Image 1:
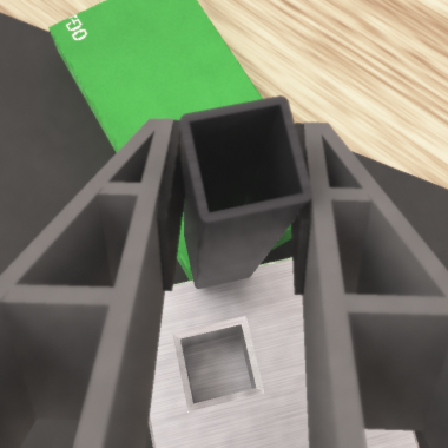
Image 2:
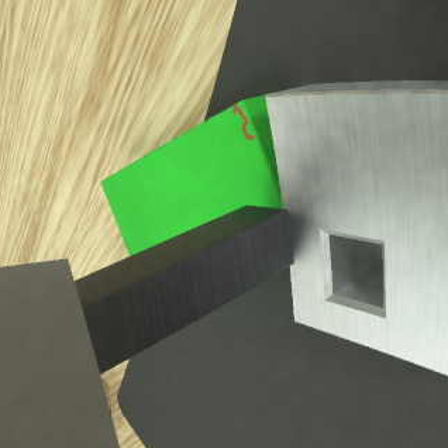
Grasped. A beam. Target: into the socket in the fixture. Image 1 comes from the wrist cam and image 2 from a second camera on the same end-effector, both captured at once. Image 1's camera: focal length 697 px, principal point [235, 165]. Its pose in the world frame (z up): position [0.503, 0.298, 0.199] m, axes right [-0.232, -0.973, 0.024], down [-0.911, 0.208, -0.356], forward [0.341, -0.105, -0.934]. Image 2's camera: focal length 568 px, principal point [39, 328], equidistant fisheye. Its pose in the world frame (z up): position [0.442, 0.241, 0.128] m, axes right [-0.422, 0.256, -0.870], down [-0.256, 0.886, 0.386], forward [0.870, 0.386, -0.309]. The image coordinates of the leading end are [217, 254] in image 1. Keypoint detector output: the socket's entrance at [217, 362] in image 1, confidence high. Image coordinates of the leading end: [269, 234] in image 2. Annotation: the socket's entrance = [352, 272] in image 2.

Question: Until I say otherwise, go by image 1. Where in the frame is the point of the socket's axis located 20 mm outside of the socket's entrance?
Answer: [217, 354]
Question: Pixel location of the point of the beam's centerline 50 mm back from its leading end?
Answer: [228, 217]
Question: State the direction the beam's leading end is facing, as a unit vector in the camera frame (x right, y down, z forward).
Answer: [-0.06, 0.26, 0.96]
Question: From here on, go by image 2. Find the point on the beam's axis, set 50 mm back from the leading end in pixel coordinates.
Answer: [128, 305]
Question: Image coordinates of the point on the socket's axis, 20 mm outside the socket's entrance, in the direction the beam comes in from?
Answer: [301, 303]
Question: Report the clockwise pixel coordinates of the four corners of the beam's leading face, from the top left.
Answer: [243, 204], [289, 209], [294, 265], [250, 257]
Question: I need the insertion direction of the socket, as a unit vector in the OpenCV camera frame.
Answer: [0.87, -0.39, 0.31]
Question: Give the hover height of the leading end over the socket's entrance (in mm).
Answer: 1.0 mm
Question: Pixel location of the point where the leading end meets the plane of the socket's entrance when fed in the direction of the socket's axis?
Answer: [271, 233]
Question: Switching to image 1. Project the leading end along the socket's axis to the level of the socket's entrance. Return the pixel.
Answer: [217, 255]
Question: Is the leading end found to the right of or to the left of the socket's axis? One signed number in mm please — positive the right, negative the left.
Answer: -0.3
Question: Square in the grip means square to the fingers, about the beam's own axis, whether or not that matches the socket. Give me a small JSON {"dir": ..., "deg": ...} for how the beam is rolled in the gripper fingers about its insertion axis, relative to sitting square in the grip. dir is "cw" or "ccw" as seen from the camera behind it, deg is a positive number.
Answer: {"dir": "ccw", "deg": 14}
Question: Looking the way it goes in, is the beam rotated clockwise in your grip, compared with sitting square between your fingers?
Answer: No
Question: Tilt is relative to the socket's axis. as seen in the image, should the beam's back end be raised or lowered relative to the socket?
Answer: it should be raised.
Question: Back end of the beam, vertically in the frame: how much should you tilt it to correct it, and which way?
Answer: 6°, up
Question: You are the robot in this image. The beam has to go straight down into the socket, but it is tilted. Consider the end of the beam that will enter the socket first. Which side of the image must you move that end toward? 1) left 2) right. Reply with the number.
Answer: 2
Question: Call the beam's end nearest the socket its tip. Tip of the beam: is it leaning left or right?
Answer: Left.
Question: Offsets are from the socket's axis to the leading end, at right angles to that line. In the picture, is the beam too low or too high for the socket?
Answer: It's too high in the picture.
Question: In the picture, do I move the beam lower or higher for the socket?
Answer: Move it lower in the picture.
